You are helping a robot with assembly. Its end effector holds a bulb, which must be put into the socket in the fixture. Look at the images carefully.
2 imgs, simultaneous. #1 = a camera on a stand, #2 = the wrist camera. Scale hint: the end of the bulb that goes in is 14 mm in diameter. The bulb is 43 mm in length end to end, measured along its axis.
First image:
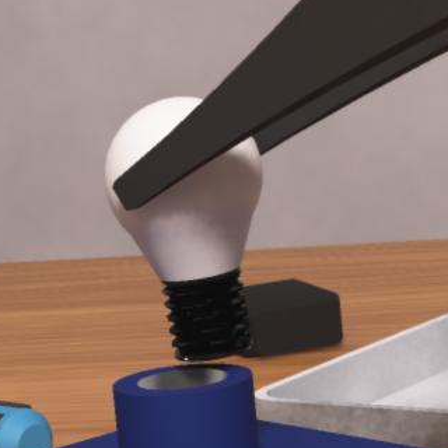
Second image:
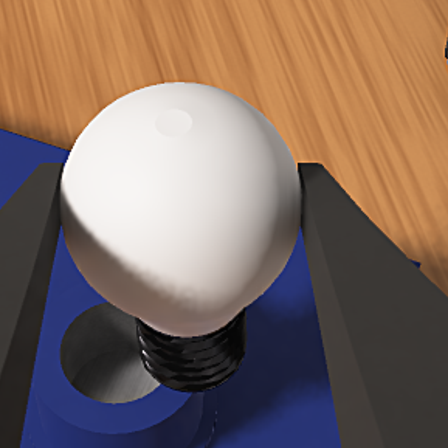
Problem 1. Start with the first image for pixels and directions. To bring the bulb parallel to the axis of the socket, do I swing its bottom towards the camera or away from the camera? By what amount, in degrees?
1° towards
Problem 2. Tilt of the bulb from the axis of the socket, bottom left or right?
Right
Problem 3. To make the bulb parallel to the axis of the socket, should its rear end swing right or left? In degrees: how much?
4° right
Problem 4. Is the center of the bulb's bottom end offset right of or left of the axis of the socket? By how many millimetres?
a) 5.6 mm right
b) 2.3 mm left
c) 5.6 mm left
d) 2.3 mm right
a
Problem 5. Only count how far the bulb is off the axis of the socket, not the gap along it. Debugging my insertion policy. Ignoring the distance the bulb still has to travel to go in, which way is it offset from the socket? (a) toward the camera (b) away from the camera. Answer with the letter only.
b
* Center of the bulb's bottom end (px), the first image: (213,351)
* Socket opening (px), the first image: (182,379)
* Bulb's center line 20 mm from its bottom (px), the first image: (193,235)
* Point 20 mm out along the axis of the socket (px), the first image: (170,259)
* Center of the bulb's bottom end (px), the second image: (193,347)
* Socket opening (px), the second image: (116,350)
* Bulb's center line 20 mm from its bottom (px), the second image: (185,257)
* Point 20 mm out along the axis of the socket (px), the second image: (109,270)
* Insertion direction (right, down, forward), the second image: [0.00, 0.61, 0.80]
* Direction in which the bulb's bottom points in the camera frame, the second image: [0.05, 0.65, 0.76]
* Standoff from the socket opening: 2.3 mm
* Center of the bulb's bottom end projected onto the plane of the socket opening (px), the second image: (193,356)
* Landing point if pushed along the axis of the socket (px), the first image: (215,365)
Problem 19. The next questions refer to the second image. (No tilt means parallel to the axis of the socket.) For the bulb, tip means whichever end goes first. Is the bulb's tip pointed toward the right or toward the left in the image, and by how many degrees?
Toward the right, 3°
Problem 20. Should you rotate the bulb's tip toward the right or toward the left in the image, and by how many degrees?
Toward the left, 3°
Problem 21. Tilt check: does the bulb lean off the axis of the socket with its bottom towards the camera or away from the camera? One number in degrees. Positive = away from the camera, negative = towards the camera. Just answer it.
-3
